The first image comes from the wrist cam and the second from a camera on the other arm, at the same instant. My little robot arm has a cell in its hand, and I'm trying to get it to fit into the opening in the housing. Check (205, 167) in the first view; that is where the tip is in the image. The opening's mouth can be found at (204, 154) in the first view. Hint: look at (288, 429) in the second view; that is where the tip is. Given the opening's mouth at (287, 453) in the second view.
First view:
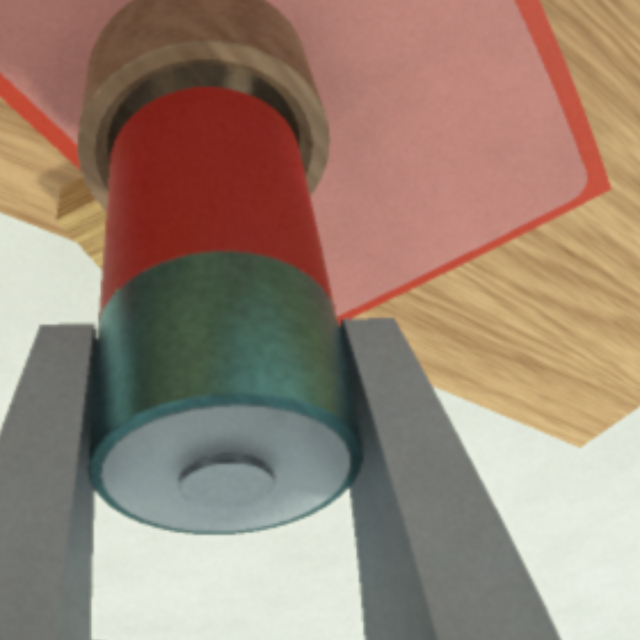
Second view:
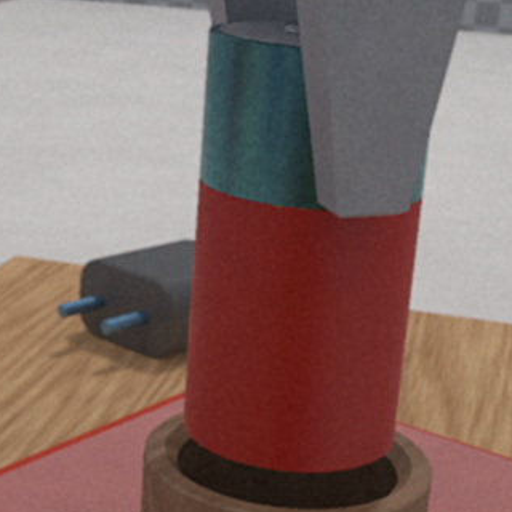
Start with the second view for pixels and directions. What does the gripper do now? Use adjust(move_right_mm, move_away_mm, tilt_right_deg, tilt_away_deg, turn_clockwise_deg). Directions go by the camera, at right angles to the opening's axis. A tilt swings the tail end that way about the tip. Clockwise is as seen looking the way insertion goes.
adjust(0.3, 0.2, 0, 0, 0)
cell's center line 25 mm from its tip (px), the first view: (212, 266)
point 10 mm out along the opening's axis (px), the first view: (207, 189)
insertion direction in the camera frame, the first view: [0.00, -0.74, 0.67]
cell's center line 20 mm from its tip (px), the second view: (299, 307)
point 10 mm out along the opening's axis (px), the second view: (293, 394)
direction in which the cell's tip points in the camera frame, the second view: [-0.06, 0.95, 0.31]
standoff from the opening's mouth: 4 mm
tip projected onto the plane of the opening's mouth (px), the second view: (285, 453)
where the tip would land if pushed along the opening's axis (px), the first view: (204, 153)
